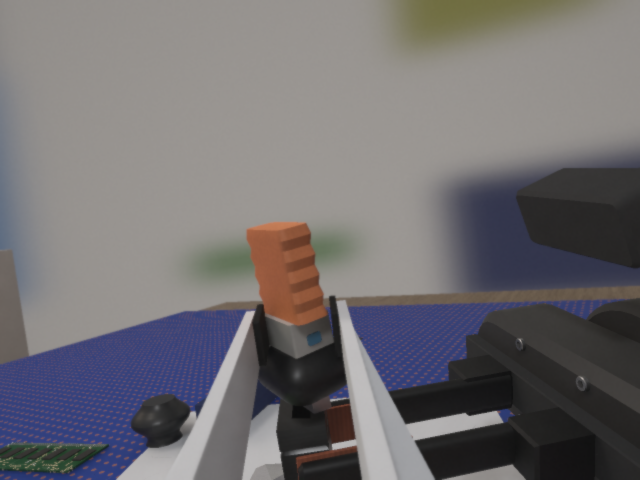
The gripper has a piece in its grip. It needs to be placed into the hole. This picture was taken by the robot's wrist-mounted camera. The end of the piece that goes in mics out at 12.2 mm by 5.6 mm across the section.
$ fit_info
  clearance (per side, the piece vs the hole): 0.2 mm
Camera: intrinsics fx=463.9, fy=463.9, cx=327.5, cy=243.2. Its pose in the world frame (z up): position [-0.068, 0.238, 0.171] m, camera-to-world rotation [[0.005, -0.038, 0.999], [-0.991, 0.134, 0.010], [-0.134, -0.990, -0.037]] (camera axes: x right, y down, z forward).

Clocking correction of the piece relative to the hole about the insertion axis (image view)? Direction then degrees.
CW 31.1 deg
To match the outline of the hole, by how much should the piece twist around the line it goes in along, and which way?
Clockwise, 31.1°.
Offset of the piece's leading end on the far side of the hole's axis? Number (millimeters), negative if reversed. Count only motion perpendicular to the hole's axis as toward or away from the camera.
-1.9
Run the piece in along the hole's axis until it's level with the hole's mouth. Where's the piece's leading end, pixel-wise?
[314, 409]
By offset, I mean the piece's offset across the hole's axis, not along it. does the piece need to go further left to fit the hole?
yes
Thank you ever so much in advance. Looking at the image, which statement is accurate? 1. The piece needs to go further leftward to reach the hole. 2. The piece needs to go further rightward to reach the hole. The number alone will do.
1
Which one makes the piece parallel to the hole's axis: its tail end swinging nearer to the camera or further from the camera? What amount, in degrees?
0.6 degrees nearer
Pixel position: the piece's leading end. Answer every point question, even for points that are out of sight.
[314, 405]
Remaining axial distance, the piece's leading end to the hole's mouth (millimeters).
1.4 mm
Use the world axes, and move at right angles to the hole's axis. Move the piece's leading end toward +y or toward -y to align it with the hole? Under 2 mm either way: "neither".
+y
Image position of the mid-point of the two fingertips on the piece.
[298, 320]
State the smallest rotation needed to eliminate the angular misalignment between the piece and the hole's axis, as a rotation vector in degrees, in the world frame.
[3, 0, 0]
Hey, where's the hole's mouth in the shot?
[301, 409]
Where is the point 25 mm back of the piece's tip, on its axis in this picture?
[298, 332]
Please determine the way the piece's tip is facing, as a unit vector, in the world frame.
[0.14, -0.06, -0.99]
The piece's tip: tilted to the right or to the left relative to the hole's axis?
right
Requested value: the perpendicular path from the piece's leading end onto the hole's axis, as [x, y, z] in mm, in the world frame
[1.4, 4.5, 0.2]
